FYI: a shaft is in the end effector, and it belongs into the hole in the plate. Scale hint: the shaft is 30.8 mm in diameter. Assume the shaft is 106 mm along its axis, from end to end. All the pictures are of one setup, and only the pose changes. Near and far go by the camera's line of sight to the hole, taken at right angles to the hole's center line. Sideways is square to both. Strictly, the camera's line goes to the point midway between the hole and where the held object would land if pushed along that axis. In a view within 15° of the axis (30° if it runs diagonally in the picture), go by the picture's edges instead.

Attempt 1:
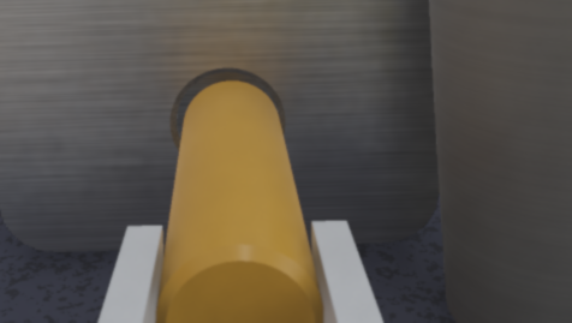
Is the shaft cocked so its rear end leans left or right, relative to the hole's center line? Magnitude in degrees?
0°
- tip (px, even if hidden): [231, 124]
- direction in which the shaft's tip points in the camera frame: [-0.02, -0.22, 0.98]

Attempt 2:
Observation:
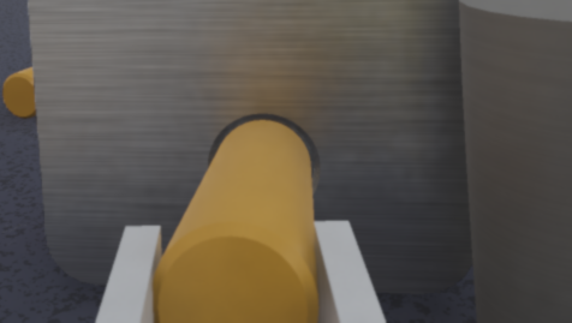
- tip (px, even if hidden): [263, 165]
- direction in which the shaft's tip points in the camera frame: [0.09, -0.06, 0.99]

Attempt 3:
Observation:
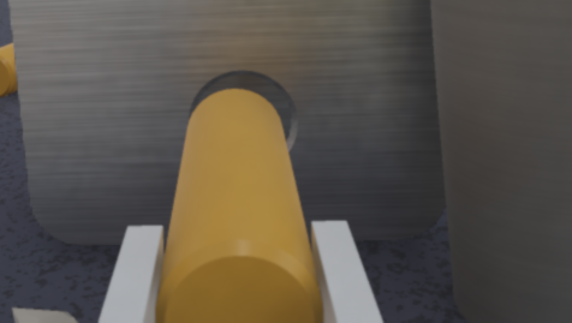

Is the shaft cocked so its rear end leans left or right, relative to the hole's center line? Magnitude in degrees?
3° right
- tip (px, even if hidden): [235, 133]
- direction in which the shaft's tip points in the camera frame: [-0.01, -0.19, 0.98]

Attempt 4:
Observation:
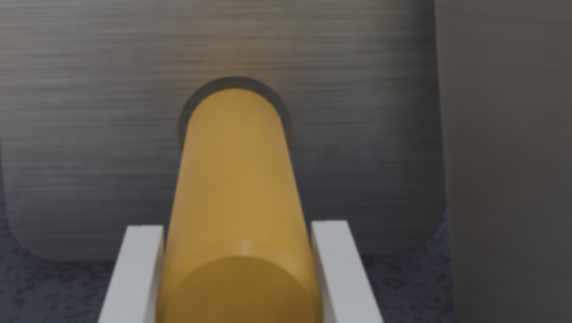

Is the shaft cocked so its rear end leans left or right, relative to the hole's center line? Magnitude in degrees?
0°
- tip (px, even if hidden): [235, 133]
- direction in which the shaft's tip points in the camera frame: [-0.01, -0.19, 0.98]

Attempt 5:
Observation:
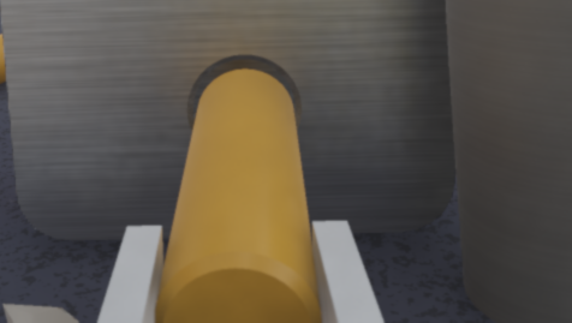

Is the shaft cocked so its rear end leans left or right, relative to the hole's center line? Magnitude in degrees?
2° left
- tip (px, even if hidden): [245, 112]
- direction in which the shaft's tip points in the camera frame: [0.02, -0.27, 0.96]

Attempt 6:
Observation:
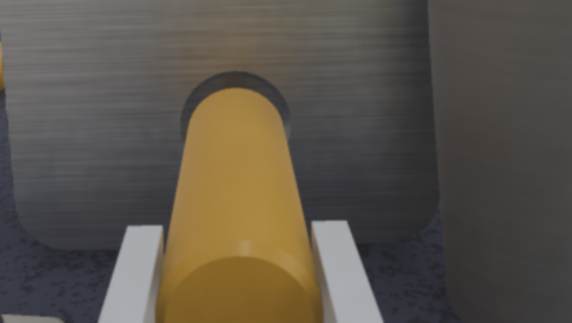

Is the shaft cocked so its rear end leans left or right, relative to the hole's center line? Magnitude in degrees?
0°
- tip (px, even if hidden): [235, 132]
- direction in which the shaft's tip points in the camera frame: [-0.01, -0.19, 0.98]

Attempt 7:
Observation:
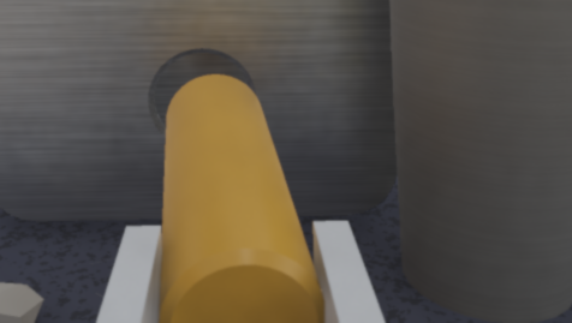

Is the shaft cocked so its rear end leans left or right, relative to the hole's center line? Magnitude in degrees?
2° right
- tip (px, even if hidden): [214, 118]
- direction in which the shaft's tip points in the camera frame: [-0.08, -0.25, 0.97]

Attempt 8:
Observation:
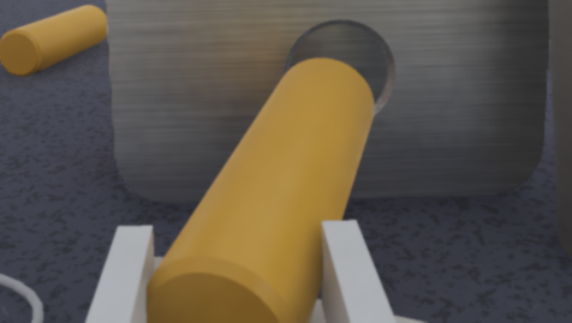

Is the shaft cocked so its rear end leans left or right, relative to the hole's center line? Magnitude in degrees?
20° left
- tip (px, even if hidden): [325, 101]
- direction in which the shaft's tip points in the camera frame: [0.30, -0.31, 0.90]
